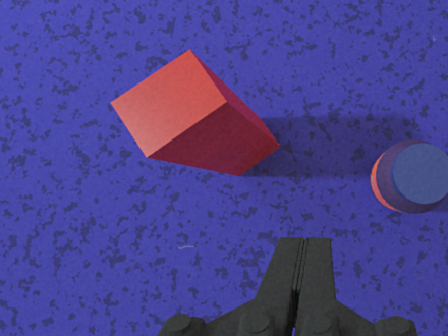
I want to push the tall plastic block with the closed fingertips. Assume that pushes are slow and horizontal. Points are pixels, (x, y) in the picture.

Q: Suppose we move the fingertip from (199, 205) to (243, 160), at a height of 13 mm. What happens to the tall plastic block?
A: It slides, and turns counterclockwise by about 25° (seen from above).
